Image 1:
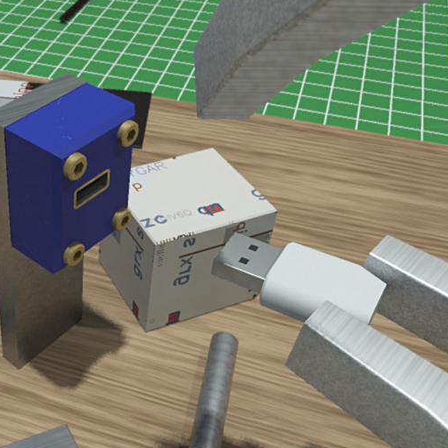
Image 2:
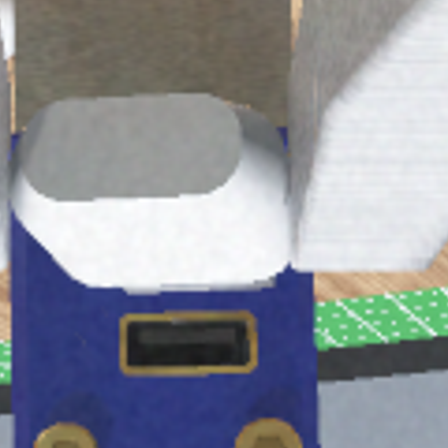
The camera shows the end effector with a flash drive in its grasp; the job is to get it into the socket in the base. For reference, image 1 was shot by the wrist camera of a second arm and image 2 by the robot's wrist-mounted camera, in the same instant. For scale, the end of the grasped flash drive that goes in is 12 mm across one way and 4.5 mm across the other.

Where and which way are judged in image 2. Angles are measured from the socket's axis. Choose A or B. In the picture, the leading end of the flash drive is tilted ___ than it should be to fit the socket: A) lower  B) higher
B
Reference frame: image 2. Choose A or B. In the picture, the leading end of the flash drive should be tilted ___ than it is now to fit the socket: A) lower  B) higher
A
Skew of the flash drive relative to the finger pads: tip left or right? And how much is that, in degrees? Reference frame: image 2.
9° right
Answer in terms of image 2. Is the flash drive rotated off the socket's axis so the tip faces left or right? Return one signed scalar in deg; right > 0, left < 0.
9
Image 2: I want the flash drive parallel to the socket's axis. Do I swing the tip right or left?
Left
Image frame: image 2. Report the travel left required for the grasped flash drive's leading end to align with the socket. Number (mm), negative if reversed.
0.1
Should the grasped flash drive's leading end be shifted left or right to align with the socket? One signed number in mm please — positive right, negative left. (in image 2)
-0.1
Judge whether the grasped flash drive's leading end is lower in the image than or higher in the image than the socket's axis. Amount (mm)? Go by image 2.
2.3 mm lower
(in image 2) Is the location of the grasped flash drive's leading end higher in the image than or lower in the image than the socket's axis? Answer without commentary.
Lower
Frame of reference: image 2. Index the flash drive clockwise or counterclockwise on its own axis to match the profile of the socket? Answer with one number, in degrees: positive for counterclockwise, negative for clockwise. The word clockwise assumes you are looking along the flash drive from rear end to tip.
1
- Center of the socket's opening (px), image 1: (92, 188)
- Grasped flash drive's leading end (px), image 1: (223, 252)
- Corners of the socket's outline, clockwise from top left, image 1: (76, 192), (107, 171), (107, 185), (75, 206)
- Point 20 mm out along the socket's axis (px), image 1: (153, 222)
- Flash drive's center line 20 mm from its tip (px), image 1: (311, 286)
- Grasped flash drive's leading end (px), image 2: (200, 263)
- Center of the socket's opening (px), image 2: (188, 343)
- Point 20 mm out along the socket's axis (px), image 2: (193, 294)
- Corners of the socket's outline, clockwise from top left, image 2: (126, 321), (248, 318), (250, 365), (127, 368)
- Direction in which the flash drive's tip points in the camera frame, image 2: [0.16, 0.08, 0.98]
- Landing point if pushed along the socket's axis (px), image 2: (188, 365)
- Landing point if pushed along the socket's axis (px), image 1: (92, 181)
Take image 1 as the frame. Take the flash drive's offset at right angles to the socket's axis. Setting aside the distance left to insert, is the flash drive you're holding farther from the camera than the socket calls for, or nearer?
Nearer
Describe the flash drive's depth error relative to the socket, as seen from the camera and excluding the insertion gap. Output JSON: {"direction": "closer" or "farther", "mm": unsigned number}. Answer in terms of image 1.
{"direction": "closer", "mm": 1.6}
